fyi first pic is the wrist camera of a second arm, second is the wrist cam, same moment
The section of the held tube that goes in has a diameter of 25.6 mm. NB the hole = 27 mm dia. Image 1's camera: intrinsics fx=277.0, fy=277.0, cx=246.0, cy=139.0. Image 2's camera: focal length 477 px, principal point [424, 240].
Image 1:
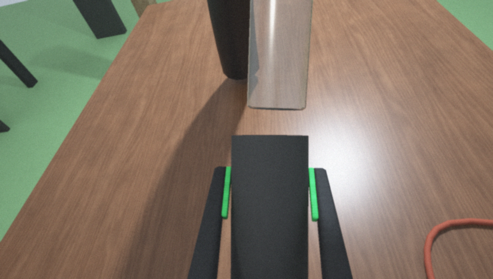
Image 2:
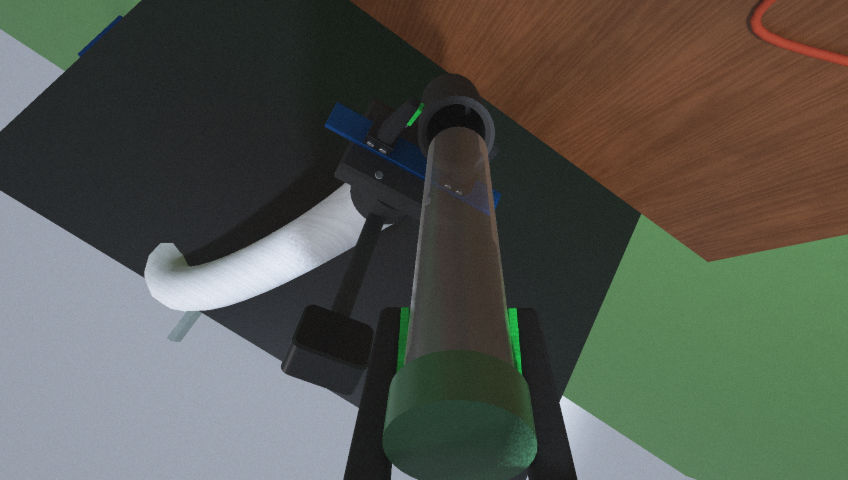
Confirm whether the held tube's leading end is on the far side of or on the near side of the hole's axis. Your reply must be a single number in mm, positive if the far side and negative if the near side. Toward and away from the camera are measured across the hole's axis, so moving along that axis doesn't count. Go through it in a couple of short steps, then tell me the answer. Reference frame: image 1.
Image 1: tip at [276, 108], hole at [269, 135]
Image 2: tip at [457, 154], hole at [456, 135]
Let g be the gap along the axis, d the offset away from image 1's camera, and s the offset to the right in image 1
s ≈ 2.9 mm
In image 1 it looks 11.7 mm out along the axis: 1.0 g - 0.02 d = 11.7
In image 2 it looks 7.9 mm out along the axis: 0.25 g - 0.72 d + 0.65 s = 7.9
Solving: g = 11.6 mm, d = -4.3 mm
Answer: -4.3

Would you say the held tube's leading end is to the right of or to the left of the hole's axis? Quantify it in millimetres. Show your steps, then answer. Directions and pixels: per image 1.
Tip at [276, 108], hole at [269, 135]
Gap along the axis ≈ 11.6 mm
Pushed straight in, it lands at [276, 135]
Its miss has a component of 6.4 px right
Scale that way ≈ 2.25 px/mm
Offset = 6.4 / 2.25 = 2.8 mm
Answer: Right, 2.8 mm

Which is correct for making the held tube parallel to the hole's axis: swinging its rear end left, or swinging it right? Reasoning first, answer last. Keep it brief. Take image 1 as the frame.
Tip at [276, 108]
30 mm back along its center line: [279, 37]
If it were straight, that would be at [276, 40]
The difference has a component of 3.0 px right
At about 2.34 px/mm, that's 3.0 / 2.34 = 1.3 mm
Its rear end leans asin(1.3 / 30) = 2° that way, so its tip points left
Answer: Left

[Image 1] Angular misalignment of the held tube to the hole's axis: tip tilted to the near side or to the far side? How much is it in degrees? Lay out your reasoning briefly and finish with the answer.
Tip at [276, 108]
30 mm back along its center line: [279, 37]
If it were straight, that would be at [276, 40]
The difference has a component of 4.0 px to the near side
At about 0.85 px/mm, that's 4.0 / 0.85 = 4.7 mm
Its rear end leans asin(4.7 / 30) = 9° that way, so its tip points to the far side
Answer: Far side, 9°
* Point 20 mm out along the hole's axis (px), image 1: [269, 91]
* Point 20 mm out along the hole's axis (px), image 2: [458, 147]
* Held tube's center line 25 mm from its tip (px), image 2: [457, 181]
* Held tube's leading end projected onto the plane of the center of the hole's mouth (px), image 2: [456, 146]

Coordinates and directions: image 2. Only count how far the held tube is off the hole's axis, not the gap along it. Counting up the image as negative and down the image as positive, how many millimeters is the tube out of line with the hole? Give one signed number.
+5.2 mm
